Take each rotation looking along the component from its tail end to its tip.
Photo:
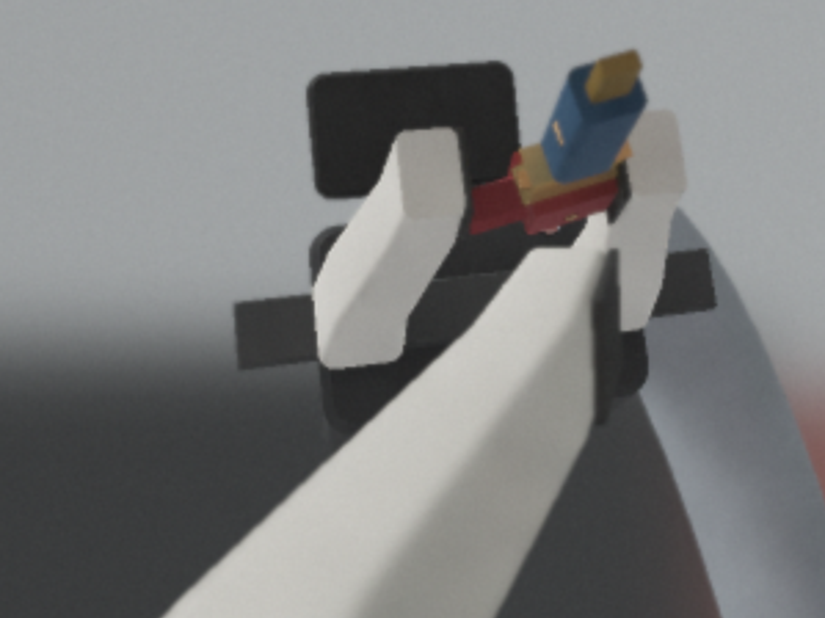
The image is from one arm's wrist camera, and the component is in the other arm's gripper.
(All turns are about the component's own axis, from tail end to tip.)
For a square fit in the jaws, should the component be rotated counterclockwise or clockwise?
Counterclockwise
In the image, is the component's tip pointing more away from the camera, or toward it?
Toward
